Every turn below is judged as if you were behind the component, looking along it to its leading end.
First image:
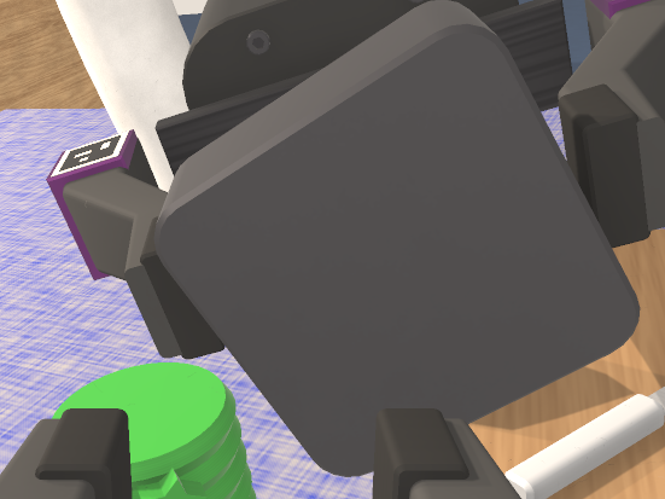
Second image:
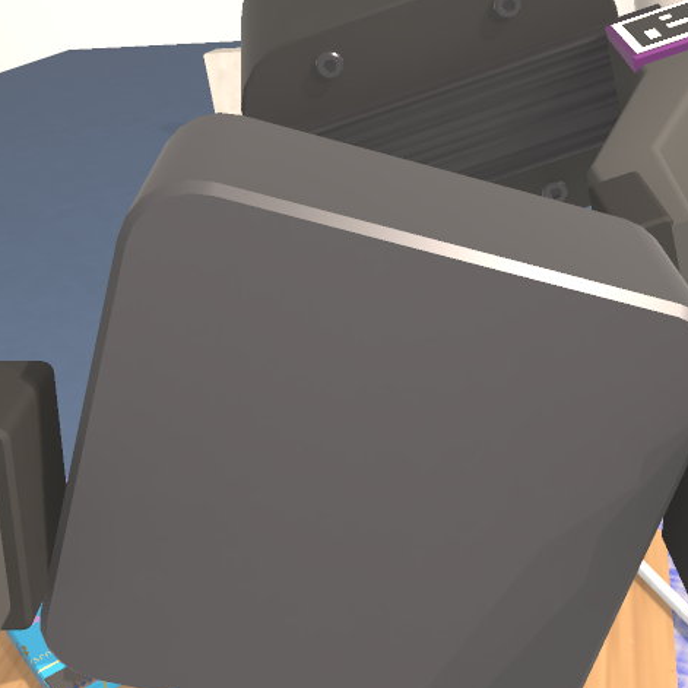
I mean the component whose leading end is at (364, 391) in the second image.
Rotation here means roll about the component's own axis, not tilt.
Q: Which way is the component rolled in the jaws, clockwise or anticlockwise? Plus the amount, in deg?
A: Clockwise, 16 deg

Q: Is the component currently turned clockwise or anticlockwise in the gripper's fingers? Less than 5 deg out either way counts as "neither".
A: Clockwise

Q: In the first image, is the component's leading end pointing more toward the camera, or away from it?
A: Toward
